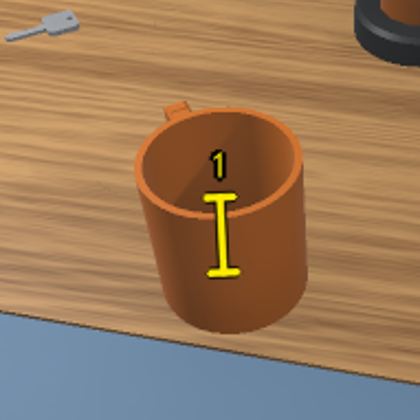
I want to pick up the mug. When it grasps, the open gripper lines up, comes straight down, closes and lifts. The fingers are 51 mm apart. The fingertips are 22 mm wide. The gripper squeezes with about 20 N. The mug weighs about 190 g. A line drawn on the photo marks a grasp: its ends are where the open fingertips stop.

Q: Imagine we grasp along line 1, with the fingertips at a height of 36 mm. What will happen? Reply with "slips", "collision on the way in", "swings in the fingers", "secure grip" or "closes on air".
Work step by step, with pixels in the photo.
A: Open fingertips: [219, 197] and [223, 272]
Way in: a finger hits the mug at [188, 210].
Answer: collision on the way in
